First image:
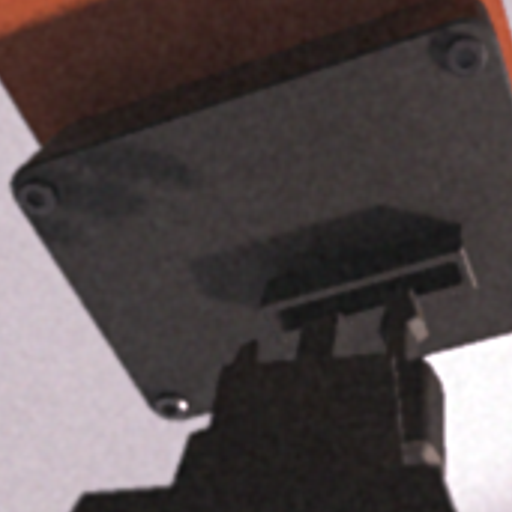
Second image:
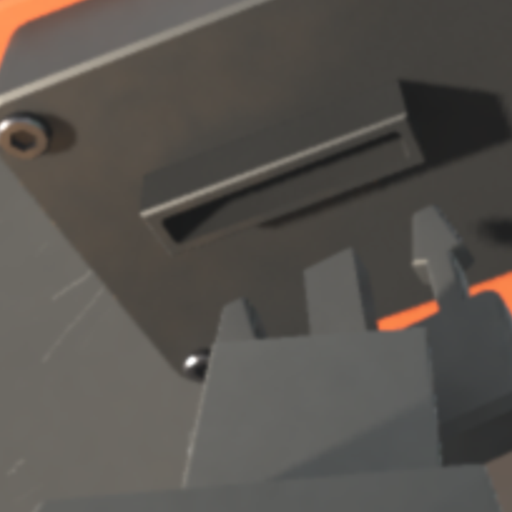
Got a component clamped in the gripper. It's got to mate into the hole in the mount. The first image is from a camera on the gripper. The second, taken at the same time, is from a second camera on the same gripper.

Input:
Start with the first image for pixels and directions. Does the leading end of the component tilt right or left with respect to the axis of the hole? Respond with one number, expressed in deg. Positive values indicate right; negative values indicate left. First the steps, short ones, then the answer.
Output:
Leading end at (327, 325)
10 mm back along its center line: (319, 371)
If it were straight, that would be at (320, 368)
The difference has a component of 0.2 px left
At about 7.17 px/mm, that's 0.2 / 7.17 = 0.0 mm
Its rear end leans asin(0.0 / 10) = 0° that way
=> 0
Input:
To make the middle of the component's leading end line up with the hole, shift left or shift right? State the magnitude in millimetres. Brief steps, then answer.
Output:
Leading end at (327, 325), hole at (367, 297)
Gap along the axis ≈ 12.1 mm
Pushed straight in, it lands at (335, 281)
Its miss has a component of 33.4 px left
Scale that way ≈ 6.03 px/mm
Offset = 33.4 / 6.03 = 5.5 mm
=> right, 5.5 mm
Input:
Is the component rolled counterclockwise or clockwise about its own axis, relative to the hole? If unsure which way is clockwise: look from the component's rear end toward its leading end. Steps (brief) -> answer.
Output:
Across its leading end, its midline runs from (246, 354) to (414, 295)
Matched to the hole, that would run from (242, 347) to (418, 302)
So it's rolled about 6° counterclockwise
=> counterclockwise
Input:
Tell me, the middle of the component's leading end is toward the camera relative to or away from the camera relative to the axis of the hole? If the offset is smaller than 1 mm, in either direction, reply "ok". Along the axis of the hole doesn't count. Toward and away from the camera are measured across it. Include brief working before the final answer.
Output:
The first image: leading end at (327, 325), hole at (367, 297)
The second image: leading end at (335, 267), hole at (285, 188)
Let g be the gap along the axis, d the offset away from the first image's camera, and s the offset to the right in the first image
s ≈ -5.5 mm
In the first image it looks 4.7 mm out along the axis: 0.57 g + 0.82 d + 0.03 s = 4.7
In the second image it looks 9.9 mm out along the axis: 0.62 g - 0.78 d - 0.09 s = 9.9
Solving: g = 12.1 mm, d = -2.5 mm
=> toward
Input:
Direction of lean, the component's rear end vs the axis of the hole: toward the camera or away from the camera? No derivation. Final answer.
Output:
away
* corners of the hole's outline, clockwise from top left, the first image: (272, 311), (455, 259), (464, 283), (283, 333)
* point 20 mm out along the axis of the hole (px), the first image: (358, 376)
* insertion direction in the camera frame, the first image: [0.02, -0.46, 0.89]
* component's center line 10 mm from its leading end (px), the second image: (344, 325)
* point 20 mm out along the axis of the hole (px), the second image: (293, 300)
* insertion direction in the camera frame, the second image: [-0.17, -0.58, 0.79]
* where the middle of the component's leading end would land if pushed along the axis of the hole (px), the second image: (327, 203)
